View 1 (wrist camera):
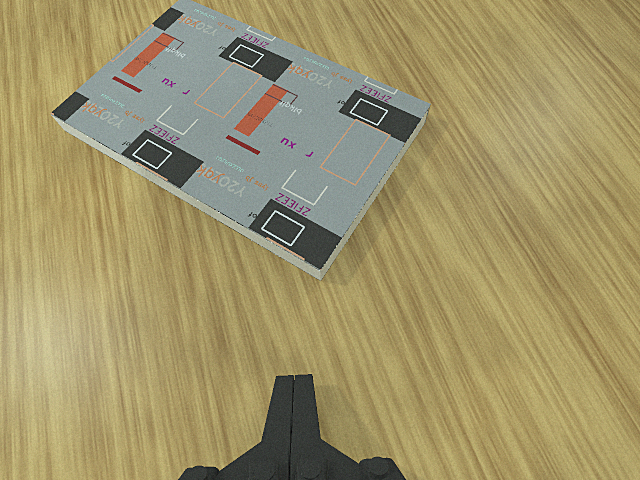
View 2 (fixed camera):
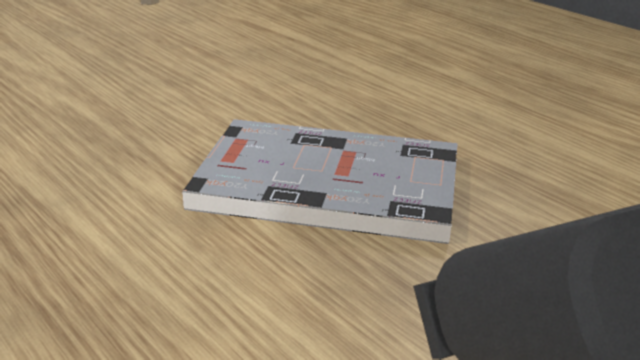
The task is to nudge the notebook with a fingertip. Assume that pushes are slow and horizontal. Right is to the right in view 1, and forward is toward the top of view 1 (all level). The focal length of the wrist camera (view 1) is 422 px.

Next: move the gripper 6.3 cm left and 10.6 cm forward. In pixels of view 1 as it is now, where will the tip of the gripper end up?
(148, 116)

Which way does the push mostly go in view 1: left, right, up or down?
up

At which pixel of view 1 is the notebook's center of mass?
(241, 118)

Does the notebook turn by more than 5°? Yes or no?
Yes
